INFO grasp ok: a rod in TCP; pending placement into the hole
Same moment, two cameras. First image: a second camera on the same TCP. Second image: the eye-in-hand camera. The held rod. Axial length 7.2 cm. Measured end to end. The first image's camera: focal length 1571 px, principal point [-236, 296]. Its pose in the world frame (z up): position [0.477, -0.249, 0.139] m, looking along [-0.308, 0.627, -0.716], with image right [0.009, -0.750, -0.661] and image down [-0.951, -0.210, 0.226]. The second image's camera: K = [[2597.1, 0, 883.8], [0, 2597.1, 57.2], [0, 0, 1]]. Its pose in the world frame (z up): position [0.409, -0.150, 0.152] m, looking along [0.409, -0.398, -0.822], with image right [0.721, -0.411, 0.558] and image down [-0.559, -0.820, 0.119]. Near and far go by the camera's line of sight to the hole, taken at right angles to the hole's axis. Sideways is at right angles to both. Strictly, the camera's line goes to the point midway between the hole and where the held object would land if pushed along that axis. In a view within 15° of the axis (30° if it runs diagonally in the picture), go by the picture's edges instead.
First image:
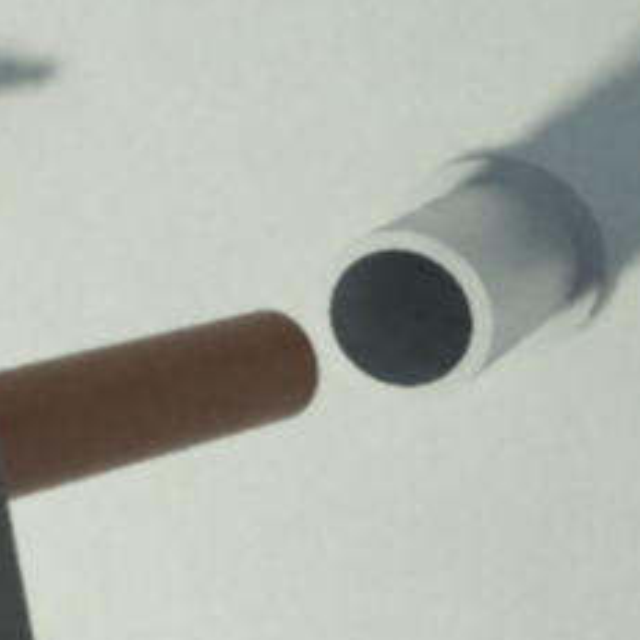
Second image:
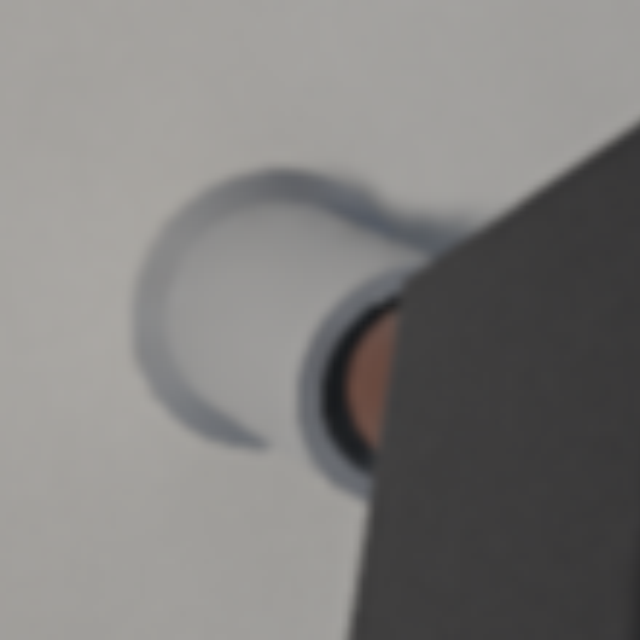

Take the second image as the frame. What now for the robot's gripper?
Swing the rod's rear end 7° toward the bottom of the picture and 12° away from the viewer, pivoting on its leading end. Move the rod 4.9 mm away from the viewer. Then guide it straight in.
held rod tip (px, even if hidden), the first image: [281, 362]
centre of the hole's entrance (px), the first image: [399, 318]
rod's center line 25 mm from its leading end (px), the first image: [32, 427]
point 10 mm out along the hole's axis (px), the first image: [346, 351]
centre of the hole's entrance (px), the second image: [413, 385]
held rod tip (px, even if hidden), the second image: [423, 384]
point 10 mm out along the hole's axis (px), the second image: [492, 428]
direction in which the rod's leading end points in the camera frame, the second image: [-0.45, 0.10, 0.89]
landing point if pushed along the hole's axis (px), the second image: [345, 342]
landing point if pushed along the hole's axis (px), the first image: [337, 328]

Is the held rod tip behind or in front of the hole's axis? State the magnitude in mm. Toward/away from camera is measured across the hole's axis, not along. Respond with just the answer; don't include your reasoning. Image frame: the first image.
behind, 4.6 mm

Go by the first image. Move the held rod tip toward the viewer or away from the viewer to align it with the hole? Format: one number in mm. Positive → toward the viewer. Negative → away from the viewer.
4.6
